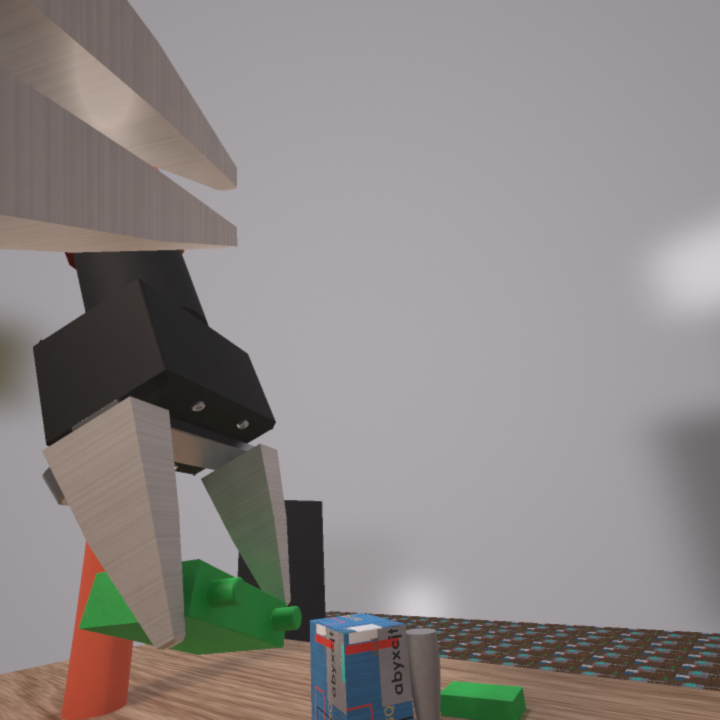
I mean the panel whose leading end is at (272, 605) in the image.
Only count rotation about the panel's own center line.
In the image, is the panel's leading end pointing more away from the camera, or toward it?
toward
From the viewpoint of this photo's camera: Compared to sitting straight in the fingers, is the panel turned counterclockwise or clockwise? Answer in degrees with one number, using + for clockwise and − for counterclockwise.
+18
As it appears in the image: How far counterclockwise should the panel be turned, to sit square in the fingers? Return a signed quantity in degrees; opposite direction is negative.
+18
